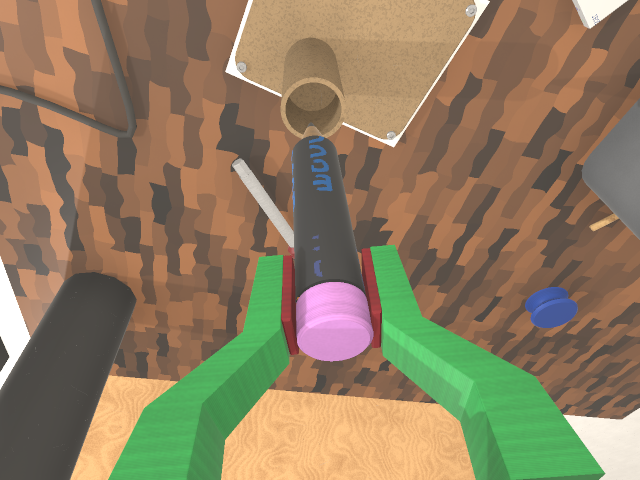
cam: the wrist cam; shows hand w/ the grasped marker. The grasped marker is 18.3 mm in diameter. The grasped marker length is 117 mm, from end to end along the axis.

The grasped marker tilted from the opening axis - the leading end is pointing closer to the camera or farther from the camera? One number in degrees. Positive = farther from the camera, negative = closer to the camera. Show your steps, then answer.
If it were straight, the grasped marker would be seen about 25° from end-on
It's seen about 25° from end-on
Its tail end leans 25 - 25 = 0°
Answer: 0

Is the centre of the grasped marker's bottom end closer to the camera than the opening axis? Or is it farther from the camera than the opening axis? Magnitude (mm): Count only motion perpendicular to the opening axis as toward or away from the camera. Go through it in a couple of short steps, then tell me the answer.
Leading end at (310, 124), opening at (313, 110)
Gap along the axis ≈ 6.4 mm
Pushed straight in, it lands at (310, 118)
Its miss has a component of 7.4 px farther from the camera
Scale that way ≈ 2.08 px/mm
Offset = 7.4 / 2.08 = 3.6 mm
Answer: 3.6 mm farther

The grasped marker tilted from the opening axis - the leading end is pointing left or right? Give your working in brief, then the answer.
Leading end at (310, 124)
50 mm back along its center line: (317, 185)
If it were straight, that would be at (313, 186)
The difference has a component of 4.2 px right
At about 2.78 px/mm, that's 4.2 / 2.78 = 1.5 mm
Its tail end leans asin(1.5 / 50) = 2° that way, so its leading end points left
Answer: left

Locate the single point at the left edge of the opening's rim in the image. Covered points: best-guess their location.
(285, 112)

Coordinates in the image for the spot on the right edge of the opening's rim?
(341, 109)

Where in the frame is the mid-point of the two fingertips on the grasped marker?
(328, 270)

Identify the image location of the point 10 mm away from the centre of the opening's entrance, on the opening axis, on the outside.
(314, 120)

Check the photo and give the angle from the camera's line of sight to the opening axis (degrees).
23

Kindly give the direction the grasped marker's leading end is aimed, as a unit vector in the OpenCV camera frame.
[-0.07, -0.65, 0.75]
